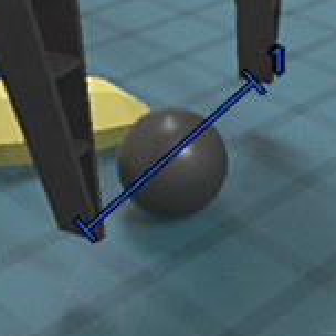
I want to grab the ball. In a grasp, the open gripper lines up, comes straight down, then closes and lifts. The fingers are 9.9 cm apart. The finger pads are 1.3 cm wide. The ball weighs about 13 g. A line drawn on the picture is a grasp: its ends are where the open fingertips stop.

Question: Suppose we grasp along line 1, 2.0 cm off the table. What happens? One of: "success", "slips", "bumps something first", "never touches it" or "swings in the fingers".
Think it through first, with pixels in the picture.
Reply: Open fingertips: [85, 229] and [253, 81]
Way in: clear.
The fingers overlap it by 1.4 cm from their tips.
Width at the pads: 3.3 cm
Once gripped, the pads press on it about 10° from head-on.
Weight: about 13 g
Center of mass: [172, 162], 0.0 cm horizontally from the middle of where it's gripped
The pads can hold that.
Answer: success
